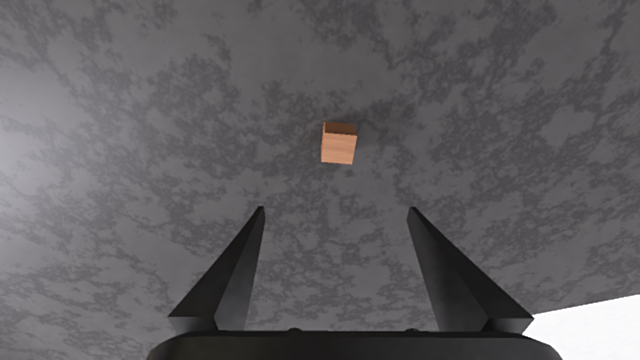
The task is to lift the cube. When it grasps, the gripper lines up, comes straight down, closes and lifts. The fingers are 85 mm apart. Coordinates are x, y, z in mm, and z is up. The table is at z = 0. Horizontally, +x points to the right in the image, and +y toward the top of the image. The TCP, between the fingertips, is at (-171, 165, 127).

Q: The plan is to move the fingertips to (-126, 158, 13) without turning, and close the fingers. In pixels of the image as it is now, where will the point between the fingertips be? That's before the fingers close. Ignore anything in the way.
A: (375, 143)

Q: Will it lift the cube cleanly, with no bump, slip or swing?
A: No
